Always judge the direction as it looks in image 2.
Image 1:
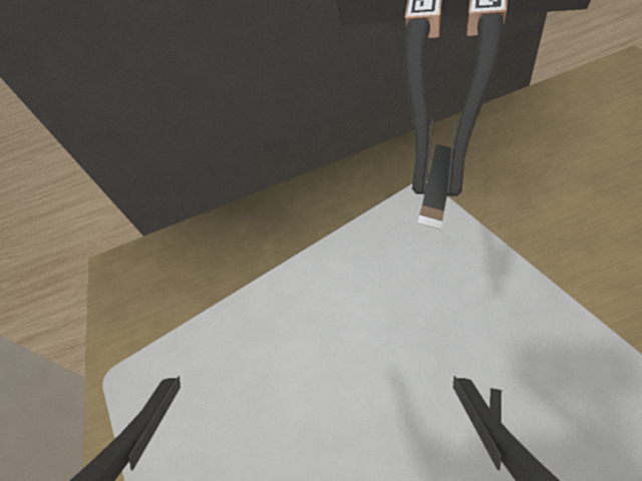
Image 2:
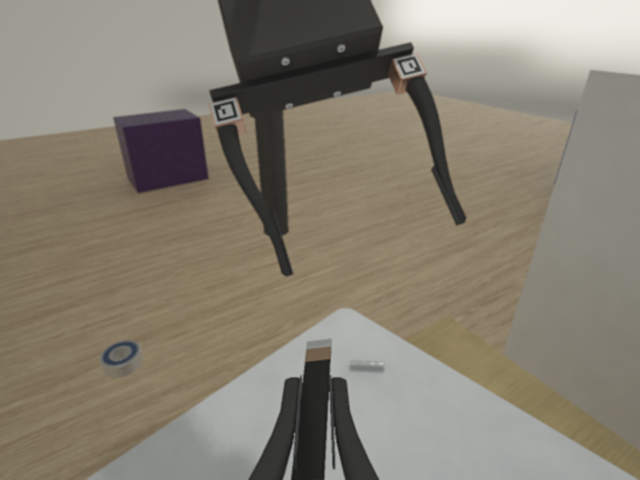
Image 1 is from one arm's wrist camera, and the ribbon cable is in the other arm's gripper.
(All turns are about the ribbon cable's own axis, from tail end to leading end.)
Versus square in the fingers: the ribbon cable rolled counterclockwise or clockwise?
Counterclockwise
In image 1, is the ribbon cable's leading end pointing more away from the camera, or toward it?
Toward
